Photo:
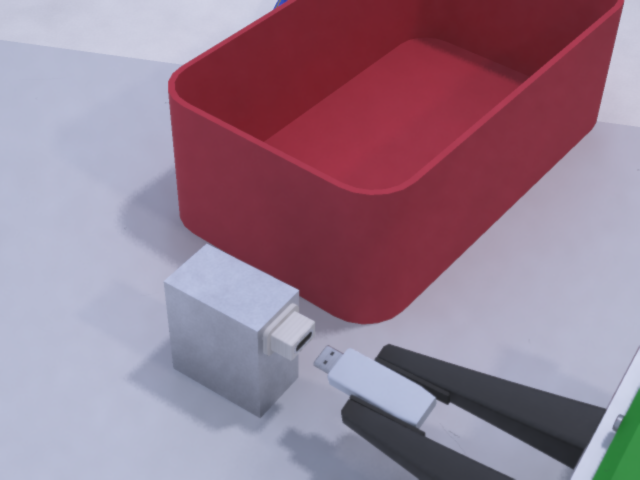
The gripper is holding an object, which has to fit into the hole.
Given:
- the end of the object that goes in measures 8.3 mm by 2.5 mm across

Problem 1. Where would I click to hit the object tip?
[320, 355]
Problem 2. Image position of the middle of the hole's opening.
[303, 341]
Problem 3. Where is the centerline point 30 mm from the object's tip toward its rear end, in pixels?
[401, 400]
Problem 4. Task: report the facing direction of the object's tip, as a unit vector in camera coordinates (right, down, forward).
[-0.80, -0.40, 0.44]
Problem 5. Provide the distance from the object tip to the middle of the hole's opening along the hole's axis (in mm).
7.5 mm
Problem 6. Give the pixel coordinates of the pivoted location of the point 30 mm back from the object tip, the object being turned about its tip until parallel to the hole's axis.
[403, 399]
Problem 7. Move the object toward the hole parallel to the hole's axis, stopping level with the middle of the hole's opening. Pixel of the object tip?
[300, 344]
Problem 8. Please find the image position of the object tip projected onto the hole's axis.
[323, 351]
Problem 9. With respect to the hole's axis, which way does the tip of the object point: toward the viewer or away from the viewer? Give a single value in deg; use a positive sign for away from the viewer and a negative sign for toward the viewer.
1.7
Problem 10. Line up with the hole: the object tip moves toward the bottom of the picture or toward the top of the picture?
up
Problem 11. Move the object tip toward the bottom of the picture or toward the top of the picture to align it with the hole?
up
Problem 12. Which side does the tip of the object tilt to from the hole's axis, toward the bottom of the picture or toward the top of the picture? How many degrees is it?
up, 1.2°
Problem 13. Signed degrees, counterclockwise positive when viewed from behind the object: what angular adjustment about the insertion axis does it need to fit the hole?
-13.6
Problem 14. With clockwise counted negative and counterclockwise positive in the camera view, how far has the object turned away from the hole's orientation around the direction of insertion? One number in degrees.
+13.6°
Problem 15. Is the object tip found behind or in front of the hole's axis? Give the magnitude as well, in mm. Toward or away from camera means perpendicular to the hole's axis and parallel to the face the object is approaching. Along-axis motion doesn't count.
in front, 0.9 mm
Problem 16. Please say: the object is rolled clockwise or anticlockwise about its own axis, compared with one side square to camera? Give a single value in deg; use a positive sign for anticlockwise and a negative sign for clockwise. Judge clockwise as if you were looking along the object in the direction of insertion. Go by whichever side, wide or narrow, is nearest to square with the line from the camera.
-22.3
